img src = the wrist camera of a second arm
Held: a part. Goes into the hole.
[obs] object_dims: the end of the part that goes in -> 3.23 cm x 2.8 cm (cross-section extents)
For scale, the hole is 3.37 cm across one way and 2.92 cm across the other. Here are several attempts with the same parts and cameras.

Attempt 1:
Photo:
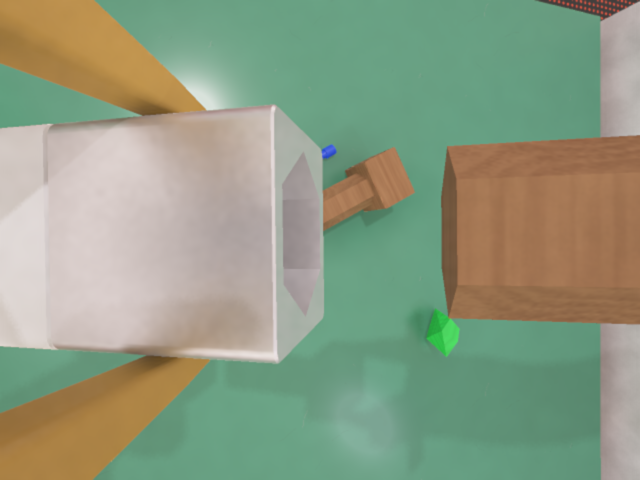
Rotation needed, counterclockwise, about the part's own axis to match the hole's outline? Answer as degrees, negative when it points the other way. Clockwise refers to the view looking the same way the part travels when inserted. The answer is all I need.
0
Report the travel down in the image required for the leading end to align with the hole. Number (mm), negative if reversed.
0
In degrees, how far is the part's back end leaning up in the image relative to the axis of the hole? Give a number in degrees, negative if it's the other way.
0
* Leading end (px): (447, 232)
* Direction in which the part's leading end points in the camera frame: [-0.98, 0.01, 0.22]
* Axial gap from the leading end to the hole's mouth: 28 mm

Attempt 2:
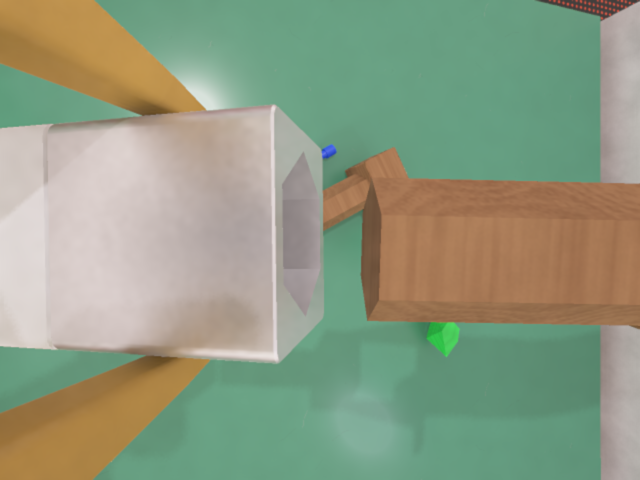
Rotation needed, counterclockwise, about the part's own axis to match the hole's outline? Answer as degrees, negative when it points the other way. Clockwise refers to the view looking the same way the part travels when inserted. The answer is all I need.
-3
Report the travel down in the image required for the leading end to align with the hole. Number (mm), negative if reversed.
-4
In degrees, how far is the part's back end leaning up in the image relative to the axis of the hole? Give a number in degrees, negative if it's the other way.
-2
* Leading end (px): (369, 250)
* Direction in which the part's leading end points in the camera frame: [-1.00, -0.02, -0.02]
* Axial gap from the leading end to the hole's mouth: 12 mm

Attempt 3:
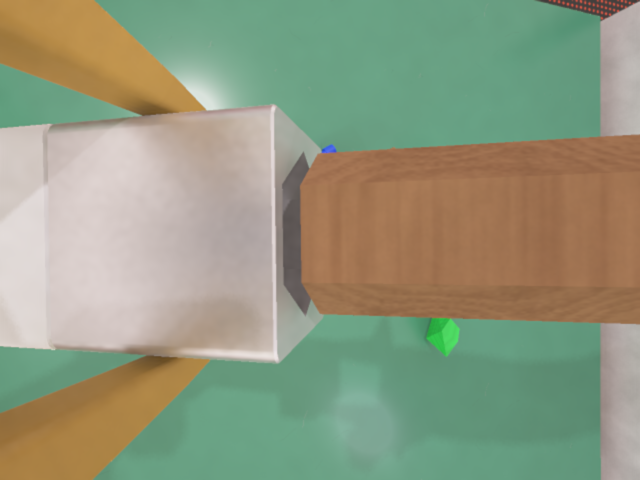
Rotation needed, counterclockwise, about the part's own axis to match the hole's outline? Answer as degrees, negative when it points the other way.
0
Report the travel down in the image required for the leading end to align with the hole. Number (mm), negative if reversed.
0
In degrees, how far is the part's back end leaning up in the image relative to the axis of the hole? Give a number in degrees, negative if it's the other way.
0
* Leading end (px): (318, 233)
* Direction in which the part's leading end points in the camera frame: [-0.98, 0.01, 0.22]
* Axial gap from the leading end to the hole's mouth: 3 mm

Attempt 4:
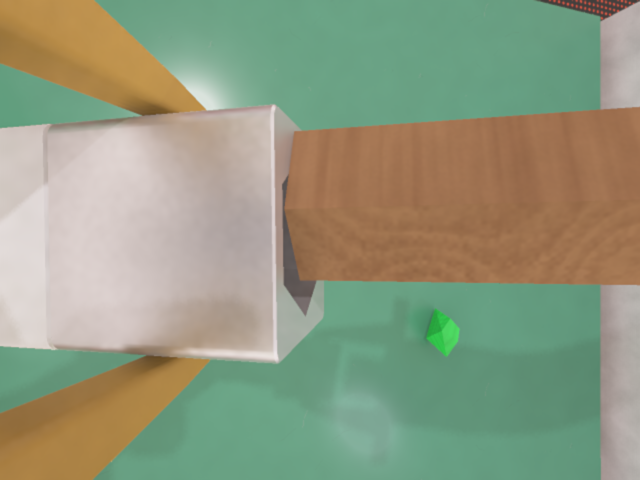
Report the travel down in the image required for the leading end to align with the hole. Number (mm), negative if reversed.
6
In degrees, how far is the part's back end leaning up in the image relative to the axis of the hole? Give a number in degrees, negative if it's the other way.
0
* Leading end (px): (307, 205)
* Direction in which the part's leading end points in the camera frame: [-0.98, 0.01, 0.22]
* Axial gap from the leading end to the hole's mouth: 0 mm

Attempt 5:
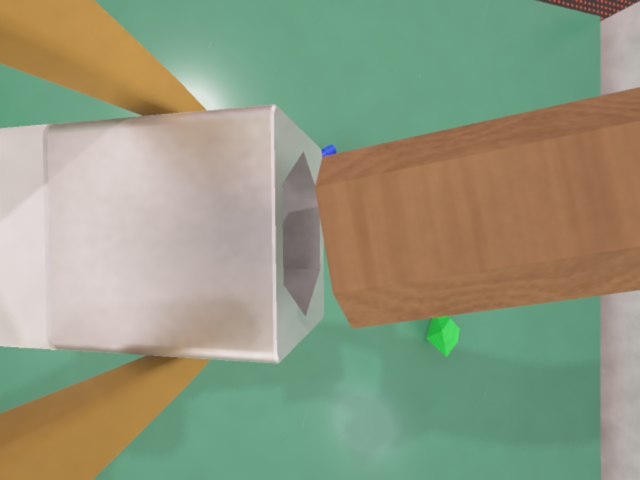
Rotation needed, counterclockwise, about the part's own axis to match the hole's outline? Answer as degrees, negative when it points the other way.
2
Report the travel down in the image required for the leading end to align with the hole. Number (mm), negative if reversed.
-1
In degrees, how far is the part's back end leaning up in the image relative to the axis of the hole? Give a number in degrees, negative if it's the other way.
9
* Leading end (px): (337, 241)
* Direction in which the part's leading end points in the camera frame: [-0.97, 0.17, 0.19]
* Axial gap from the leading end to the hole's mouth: 8 mm

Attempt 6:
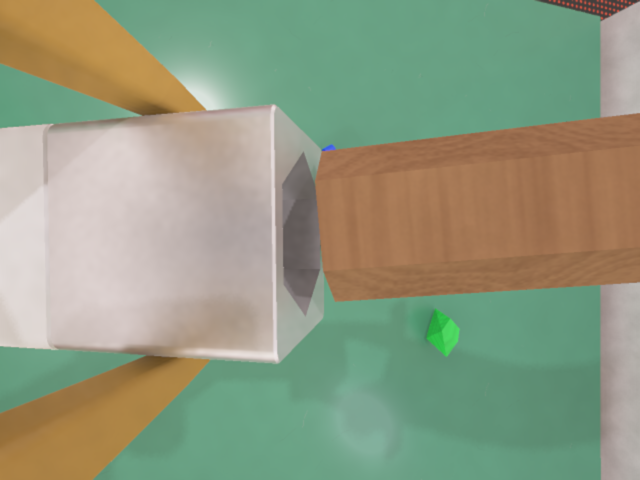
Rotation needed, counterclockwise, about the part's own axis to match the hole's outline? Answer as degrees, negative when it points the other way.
-1
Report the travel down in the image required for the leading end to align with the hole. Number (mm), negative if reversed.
1
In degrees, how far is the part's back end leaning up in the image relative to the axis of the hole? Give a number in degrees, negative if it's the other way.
4
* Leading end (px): (328, 226)
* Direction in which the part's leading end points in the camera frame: [-0.99, 0.09, 0.15]
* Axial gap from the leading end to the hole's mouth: 4 mm
